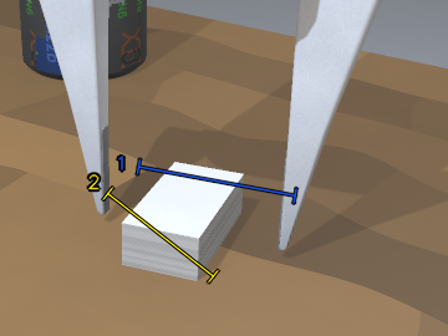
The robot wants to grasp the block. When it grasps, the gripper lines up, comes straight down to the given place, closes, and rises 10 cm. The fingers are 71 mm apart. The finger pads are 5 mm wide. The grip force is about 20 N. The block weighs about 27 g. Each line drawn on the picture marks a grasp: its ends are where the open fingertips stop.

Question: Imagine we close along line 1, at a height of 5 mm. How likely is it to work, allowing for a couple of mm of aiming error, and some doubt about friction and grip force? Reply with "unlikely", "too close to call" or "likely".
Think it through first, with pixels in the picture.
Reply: Open fingertips: (138, 166) and (295, 195)
Way in: clear.
Between the pads: nothing. They close 11 mm to the side of it.
Answer: unlikely
